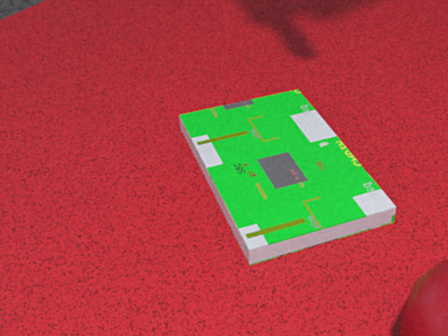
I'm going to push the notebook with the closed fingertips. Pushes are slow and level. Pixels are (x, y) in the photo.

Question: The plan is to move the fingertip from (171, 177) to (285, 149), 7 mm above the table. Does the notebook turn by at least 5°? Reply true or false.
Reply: true
